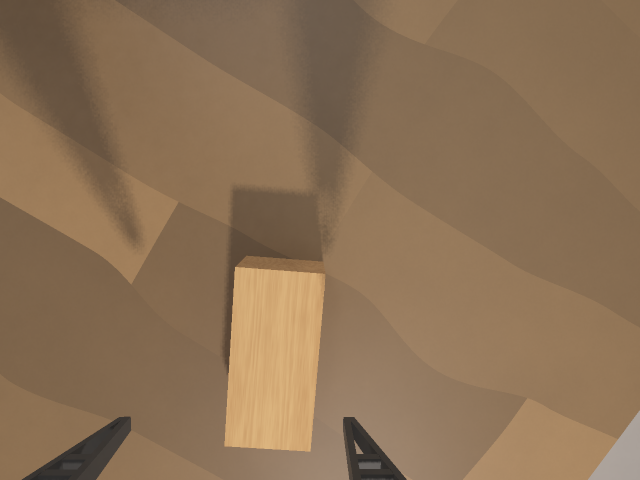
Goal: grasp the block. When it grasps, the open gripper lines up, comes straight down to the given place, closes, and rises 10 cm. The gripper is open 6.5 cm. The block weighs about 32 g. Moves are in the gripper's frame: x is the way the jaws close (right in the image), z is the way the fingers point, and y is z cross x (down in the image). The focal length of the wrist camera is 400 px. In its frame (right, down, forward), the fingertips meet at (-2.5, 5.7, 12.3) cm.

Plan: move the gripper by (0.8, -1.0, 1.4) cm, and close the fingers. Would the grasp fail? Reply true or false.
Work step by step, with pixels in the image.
Open fingertips: (173, 371) and (364, 372)
Their height above the table: 3.2 cm
Way in: clear.
Between the pads: nothing. They close 0.7 cm short of it.
Answer: true
